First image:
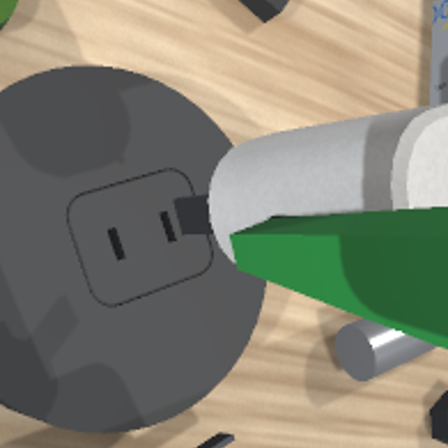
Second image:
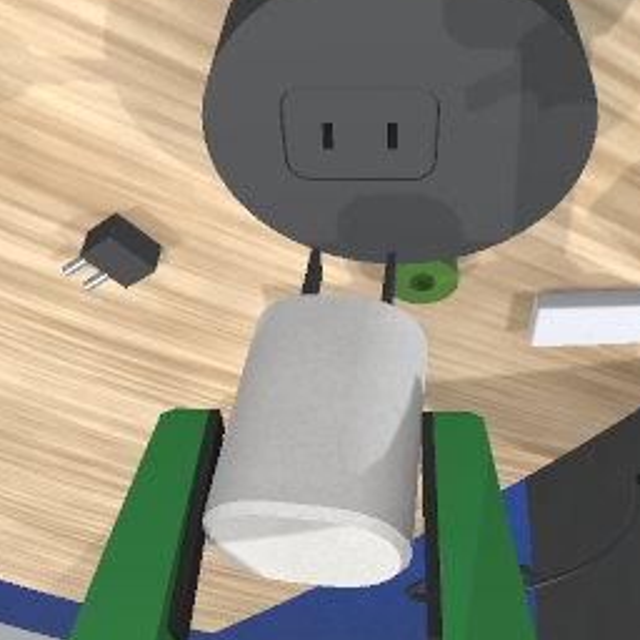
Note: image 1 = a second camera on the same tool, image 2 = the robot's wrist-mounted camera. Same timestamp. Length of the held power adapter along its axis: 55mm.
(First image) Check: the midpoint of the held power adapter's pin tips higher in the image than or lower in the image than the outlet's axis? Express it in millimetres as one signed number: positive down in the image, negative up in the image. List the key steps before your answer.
Tip at (208, 205), outlet at (142, 235)
Gap along the axis ≈ 30.8 mm
Pushed straight in, it lands at (141, 231)
Its miss has a component of 4.4 px up in the image
Scale that way ≈ 4.72 px/mm
Offset = 4.4 / 4.72 = 0.9 mm
Answer: -0.9

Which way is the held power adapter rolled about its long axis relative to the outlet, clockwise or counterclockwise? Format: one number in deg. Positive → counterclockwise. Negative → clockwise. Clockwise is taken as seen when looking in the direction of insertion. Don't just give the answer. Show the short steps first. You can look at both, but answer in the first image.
Across its tip, its midline runs from (204, 188) to (213, 223)
Matched to the outlet, that would run from (204, 188) to (212, 223)
So it's rolled about 1° counterclockwise
Answer: 1

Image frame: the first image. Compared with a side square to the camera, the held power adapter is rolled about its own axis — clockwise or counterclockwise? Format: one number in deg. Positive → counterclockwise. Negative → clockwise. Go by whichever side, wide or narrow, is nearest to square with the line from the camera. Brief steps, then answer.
Across its tip, its midline runs from (204, 188) to (213, 223)
Square to the camera, that would run from (207, 188) to (209, 223)
So it's rolled about 12° counterclockwise
Answer: 12

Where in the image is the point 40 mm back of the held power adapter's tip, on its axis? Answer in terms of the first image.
(380, 193)

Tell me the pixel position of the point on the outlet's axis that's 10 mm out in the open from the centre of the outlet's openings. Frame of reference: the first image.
(161, 228)

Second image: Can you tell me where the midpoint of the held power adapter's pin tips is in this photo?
(354, 262)

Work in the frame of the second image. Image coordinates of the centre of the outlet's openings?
(360, 136)

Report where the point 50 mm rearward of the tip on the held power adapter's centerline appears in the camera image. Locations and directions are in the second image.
(309, 523)

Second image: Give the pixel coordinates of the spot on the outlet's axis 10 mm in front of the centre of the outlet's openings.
(358, 172)

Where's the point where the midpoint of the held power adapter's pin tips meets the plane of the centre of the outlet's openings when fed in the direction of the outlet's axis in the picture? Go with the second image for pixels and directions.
(360, 139)

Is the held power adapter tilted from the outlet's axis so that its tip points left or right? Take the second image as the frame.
right

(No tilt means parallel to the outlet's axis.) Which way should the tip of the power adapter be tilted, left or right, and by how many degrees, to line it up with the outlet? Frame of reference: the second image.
Left, 5 degrees
